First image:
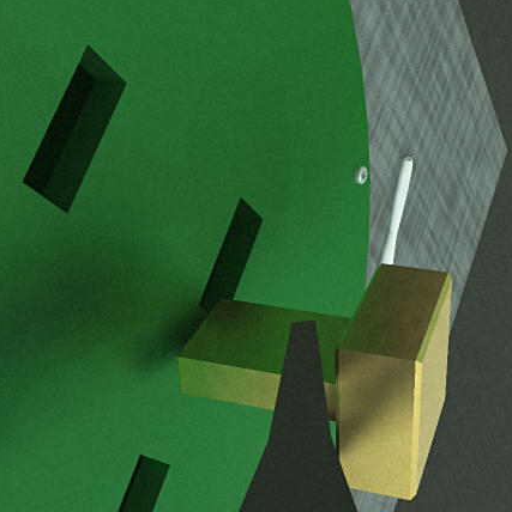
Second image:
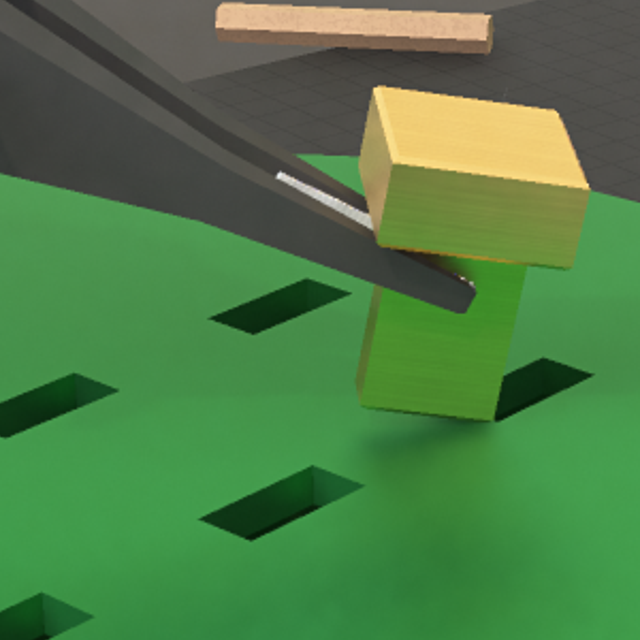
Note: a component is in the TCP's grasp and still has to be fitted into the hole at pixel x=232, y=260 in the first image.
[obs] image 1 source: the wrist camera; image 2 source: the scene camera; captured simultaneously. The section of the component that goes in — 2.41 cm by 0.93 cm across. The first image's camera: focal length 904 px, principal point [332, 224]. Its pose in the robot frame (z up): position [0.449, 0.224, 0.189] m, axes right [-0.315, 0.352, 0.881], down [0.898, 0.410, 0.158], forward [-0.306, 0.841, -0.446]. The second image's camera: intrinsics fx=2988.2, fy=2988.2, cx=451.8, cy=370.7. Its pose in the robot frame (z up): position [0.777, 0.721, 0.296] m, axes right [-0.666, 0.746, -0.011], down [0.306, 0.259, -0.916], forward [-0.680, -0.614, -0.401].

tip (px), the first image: [198, 342]
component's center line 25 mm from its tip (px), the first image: [305, 361]
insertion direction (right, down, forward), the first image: [-0.88, -0.16, 0.45]
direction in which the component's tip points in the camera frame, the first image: [-0.96, -0.12, 0.26]
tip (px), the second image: [422, 407]
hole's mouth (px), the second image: [520, 388]
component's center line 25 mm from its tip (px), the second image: [449, 280]
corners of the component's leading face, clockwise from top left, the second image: [360, 391], [479, 405], [484, 422], [364, 408]
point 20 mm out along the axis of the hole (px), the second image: [520, 287]
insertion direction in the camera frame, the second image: [0.01, 0.92, 0.40]
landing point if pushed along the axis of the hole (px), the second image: [422, 419]
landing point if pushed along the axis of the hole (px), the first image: [189, 340]

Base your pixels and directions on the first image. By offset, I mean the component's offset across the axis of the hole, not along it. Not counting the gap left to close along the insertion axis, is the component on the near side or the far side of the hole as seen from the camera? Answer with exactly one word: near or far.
near

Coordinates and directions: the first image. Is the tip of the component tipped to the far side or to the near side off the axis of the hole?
near side

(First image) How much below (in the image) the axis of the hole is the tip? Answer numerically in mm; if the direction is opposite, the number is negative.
19.9

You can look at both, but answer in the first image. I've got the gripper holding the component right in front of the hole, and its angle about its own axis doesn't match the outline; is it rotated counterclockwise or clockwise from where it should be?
It's rotated 41° clockwise from where it should be.

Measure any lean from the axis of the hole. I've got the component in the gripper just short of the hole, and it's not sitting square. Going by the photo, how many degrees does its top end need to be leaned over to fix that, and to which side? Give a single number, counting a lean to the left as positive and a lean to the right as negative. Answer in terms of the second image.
12°

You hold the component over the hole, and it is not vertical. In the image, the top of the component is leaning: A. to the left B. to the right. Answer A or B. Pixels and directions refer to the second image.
B

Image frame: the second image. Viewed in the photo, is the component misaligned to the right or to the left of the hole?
Left

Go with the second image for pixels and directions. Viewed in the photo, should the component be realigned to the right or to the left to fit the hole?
Right
